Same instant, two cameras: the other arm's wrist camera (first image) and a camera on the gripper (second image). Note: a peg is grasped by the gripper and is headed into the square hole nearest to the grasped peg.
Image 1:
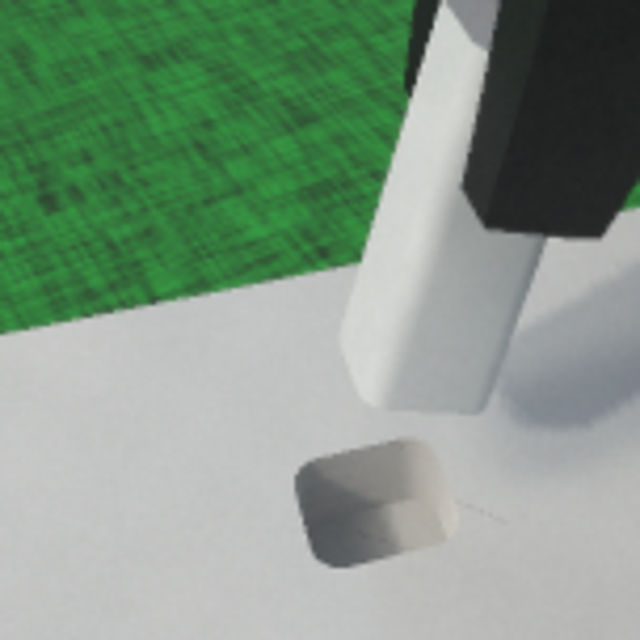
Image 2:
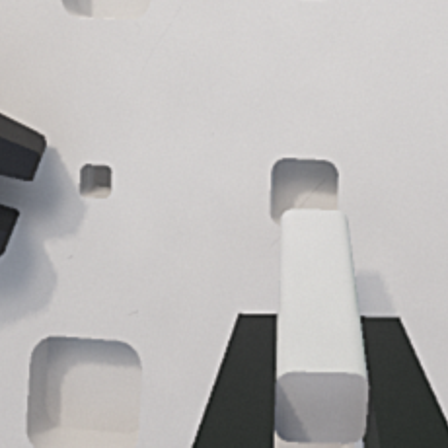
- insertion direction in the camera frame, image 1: [-0.01, 0.81, 0.59]
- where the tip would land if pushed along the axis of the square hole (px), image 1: x=417, y=468
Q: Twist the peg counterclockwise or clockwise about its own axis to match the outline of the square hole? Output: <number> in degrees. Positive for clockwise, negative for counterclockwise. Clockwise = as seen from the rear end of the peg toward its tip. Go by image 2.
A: 0
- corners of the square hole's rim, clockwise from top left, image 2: x=271, y=156, x=339, y=160, x=337, y=230, x=268, y=225
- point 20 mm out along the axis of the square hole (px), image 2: x=299, y=219
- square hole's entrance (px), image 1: x=375, y=500
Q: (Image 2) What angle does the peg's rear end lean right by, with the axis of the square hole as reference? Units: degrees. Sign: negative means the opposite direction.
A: +6
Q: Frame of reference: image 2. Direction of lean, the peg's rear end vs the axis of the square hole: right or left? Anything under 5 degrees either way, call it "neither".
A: right
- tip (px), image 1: x=412, y=370
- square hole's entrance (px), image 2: x=304, y=193
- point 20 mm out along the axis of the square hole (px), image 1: x=365, y=363
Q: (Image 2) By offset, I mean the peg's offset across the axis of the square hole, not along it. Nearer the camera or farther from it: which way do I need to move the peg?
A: Nearer the camera.
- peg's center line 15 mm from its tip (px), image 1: x=452, y=249
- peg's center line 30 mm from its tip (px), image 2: x=318, y=356
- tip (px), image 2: x=313, y=238
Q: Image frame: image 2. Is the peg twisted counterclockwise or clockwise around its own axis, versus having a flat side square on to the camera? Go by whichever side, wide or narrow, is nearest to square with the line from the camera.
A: clockwise
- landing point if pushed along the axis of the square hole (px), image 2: x=316, y=217
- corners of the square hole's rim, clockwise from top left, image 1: x=287, y=464, x=428, y=432, x=468, y=537, x=317, y=575
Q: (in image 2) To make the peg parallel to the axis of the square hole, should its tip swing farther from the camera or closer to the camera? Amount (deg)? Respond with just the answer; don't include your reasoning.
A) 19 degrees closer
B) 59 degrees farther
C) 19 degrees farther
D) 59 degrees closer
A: C
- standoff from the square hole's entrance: 14.7 mm
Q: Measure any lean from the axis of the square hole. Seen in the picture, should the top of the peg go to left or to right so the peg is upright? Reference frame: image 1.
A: left
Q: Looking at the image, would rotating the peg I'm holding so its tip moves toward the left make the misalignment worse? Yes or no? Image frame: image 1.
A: Yes
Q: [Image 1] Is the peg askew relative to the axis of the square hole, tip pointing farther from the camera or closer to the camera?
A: closer
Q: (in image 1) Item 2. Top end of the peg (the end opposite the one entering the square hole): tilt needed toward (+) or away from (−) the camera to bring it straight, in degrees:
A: 8°
